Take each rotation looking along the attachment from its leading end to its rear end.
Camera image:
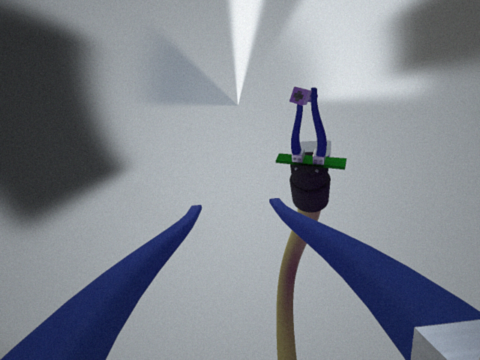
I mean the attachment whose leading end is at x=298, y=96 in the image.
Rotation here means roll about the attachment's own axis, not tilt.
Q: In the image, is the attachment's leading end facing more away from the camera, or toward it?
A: Toward

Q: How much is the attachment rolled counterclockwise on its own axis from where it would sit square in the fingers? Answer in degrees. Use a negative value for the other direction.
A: -18
